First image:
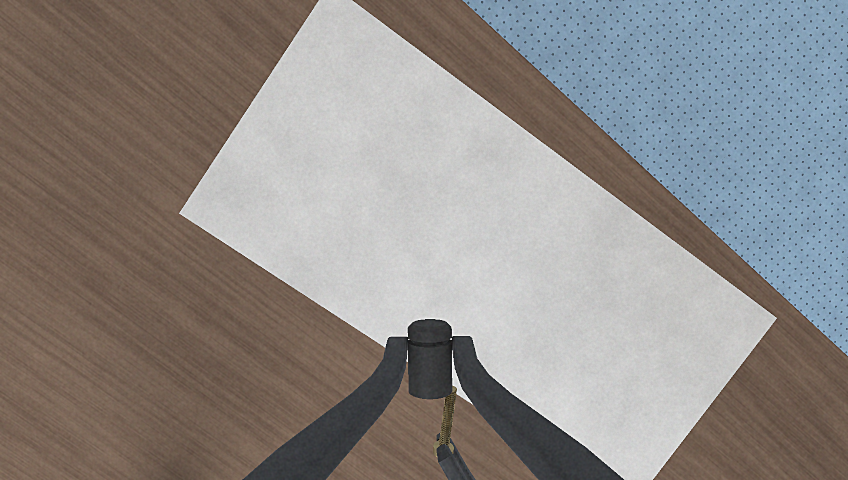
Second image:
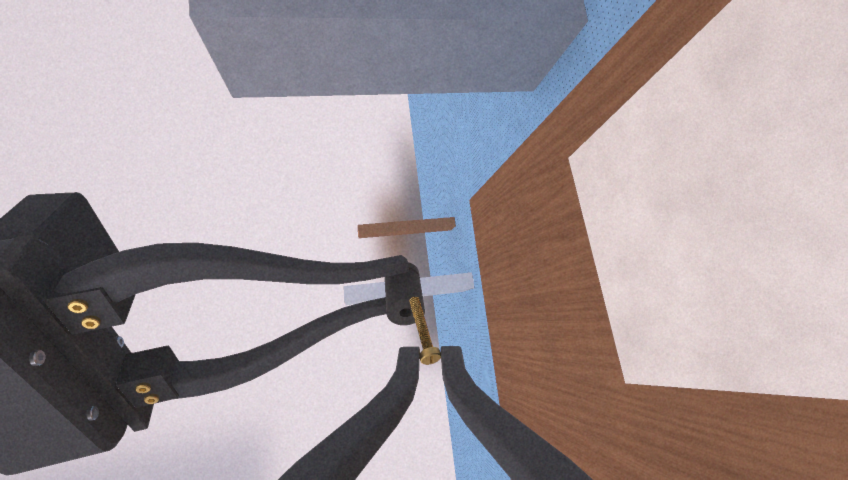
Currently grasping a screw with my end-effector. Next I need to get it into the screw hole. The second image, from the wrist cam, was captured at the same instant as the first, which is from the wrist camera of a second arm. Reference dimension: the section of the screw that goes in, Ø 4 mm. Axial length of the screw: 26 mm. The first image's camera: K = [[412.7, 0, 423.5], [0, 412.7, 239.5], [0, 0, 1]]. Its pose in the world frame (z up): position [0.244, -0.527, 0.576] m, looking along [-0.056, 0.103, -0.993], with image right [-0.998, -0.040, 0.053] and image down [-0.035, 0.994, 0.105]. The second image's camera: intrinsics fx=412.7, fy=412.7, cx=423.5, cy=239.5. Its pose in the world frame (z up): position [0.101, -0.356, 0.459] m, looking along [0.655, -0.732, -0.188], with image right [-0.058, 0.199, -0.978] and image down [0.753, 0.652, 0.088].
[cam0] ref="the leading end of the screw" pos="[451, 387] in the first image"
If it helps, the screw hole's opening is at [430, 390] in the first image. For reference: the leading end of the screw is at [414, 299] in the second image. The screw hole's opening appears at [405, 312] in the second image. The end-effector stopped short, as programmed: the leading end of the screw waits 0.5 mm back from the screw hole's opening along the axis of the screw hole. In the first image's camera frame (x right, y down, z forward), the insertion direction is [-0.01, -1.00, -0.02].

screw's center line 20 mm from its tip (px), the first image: [444, 438]
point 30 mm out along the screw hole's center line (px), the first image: [431, 474]
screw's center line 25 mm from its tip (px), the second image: [430, 356]
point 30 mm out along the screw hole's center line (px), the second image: [412, 378]
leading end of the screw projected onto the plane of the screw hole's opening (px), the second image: [414, 298]
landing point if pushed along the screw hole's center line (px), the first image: [451, 386]

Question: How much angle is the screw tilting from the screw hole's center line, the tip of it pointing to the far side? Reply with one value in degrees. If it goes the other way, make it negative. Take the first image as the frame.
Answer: -7.3

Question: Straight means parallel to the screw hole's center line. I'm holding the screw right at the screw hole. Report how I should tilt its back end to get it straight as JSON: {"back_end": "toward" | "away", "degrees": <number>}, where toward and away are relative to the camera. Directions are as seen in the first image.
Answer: {"back_end": "toward", "degrees": 7.3}

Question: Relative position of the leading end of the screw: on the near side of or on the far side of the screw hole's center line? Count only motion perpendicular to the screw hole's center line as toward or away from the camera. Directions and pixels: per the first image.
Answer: far side

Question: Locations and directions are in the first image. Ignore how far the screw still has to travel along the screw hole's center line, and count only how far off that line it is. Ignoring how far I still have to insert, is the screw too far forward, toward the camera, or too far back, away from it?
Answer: It's too far back.

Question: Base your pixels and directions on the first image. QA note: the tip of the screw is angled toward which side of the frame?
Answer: Right

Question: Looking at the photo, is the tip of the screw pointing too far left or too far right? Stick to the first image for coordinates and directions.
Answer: It's pointing too far right.

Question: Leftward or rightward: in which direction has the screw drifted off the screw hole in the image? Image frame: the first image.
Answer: Rightward

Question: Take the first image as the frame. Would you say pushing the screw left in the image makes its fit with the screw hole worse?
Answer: No

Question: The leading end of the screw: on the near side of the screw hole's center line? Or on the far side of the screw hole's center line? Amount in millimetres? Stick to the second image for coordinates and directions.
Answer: near side, 7.6 mm

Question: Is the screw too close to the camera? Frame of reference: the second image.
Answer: Yes.
